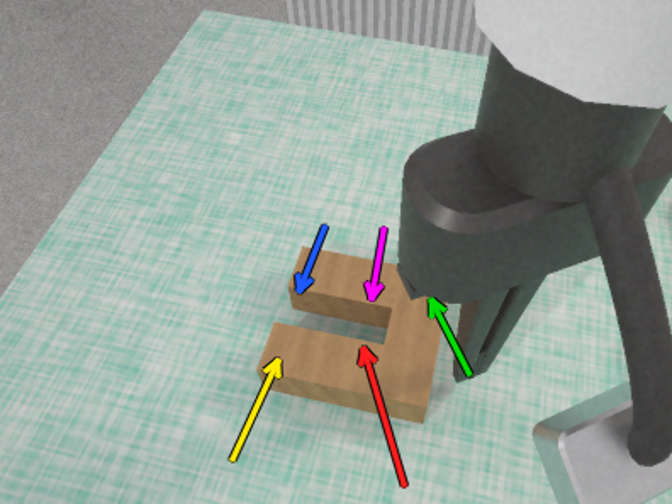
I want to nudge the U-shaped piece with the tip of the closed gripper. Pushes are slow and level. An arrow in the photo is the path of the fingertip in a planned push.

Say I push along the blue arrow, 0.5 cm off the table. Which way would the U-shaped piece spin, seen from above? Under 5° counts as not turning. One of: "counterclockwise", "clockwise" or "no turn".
counterclockwise
